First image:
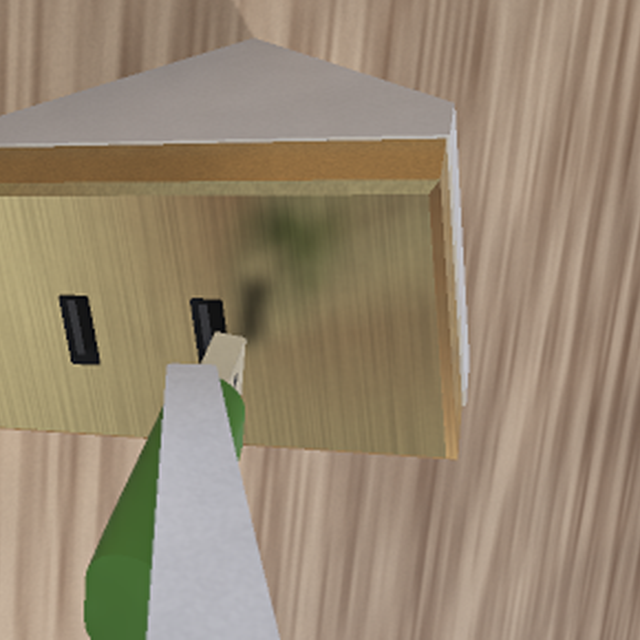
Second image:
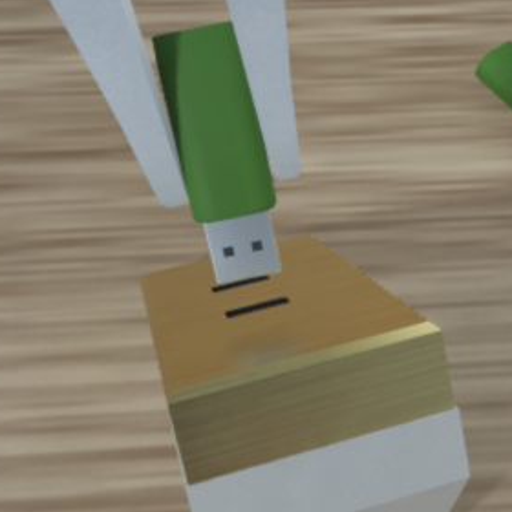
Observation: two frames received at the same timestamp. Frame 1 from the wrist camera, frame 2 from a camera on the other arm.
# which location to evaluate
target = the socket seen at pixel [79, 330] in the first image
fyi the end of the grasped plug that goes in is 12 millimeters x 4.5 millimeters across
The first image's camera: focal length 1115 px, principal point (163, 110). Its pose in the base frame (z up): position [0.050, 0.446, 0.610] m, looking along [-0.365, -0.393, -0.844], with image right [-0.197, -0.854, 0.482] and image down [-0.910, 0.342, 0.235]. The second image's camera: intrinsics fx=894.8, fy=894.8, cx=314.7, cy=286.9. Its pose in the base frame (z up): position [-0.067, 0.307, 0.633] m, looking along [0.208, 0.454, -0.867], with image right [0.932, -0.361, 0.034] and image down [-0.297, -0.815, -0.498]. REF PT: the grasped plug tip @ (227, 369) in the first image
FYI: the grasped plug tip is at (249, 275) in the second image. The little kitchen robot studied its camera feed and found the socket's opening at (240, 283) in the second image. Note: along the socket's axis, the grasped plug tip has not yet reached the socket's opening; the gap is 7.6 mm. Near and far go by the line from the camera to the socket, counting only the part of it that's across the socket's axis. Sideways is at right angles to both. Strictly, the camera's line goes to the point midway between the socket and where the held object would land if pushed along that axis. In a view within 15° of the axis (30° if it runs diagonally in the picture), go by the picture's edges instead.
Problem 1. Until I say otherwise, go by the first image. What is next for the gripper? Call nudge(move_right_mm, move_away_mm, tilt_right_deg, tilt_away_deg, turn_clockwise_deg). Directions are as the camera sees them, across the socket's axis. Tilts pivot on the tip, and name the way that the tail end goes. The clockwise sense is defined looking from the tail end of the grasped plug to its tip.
nudge(-22.0, 13.0, 0, 0, -11)
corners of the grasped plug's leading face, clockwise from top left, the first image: (215, 330), (246, 336), (240, 407), (210, 400)
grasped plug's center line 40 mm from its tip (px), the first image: (142, 577)
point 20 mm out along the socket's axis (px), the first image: (29, 408)
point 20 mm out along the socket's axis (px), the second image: (219, 193)
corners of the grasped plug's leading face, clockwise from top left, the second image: (218, 278), (281, 266), (281, 272), (217, 285)
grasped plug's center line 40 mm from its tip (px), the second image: (201, 57)
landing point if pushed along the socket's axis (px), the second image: (258, 313)
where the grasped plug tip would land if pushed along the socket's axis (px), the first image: (239, 339)
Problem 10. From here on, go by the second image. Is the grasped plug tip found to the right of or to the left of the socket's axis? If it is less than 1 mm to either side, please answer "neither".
right
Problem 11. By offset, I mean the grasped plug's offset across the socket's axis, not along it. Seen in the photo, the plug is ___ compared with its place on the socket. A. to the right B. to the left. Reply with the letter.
A
